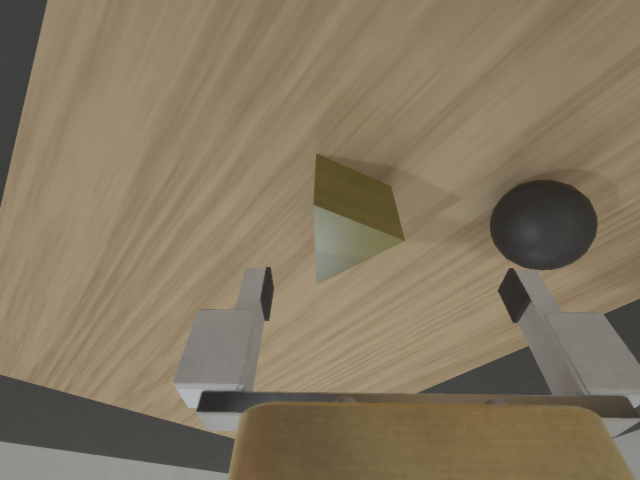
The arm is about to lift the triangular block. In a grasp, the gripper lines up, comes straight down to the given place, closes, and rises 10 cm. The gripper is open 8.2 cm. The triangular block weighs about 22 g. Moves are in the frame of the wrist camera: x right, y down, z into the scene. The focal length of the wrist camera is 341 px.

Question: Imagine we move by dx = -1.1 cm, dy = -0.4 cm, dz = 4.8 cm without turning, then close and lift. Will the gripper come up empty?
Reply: Yes.

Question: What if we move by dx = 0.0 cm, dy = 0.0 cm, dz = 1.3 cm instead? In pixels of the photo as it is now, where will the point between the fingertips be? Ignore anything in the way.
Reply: [380, 274]

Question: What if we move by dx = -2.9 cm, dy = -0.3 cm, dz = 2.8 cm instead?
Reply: [307, 263]
